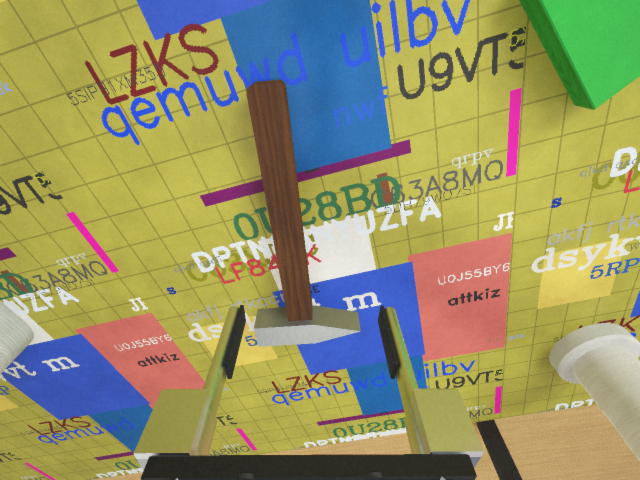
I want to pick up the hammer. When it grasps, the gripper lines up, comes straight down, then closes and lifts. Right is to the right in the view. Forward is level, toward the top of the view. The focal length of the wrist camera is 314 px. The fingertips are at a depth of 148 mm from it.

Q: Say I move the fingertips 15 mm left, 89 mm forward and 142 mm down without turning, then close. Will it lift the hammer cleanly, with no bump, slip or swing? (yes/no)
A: no

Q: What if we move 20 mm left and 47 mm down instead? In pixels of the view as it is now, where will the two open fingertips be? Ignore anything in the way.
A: (225, 255) and (331, 256)

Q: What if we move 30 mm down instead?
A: (255, 272) and (369, 273)
